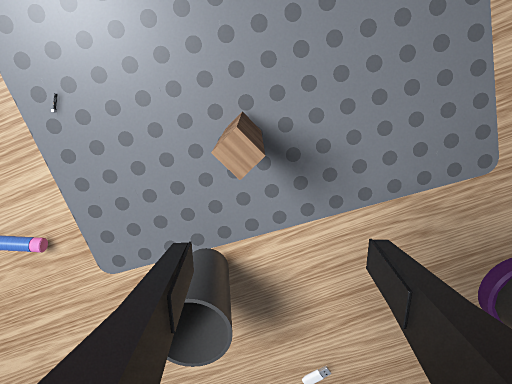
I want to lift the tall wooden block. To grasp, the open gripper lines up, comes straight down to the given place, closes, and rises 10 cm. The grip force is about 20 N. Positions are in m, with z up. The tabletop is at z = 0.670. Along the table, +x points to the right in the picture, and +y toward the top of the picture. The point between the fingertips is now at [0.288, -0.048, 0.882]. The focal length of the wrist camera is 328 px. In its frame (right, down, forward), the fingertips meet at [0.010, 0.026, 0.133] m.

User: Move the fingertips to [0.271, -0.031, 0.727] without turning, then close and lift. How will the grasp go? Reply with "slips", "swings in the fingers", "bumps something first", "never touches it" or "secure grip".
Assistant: secure grip

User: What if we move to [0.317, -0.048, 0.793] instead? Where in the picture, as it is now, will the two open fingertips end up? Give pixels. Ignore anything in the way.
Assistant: [259, 188] and [365, 186]
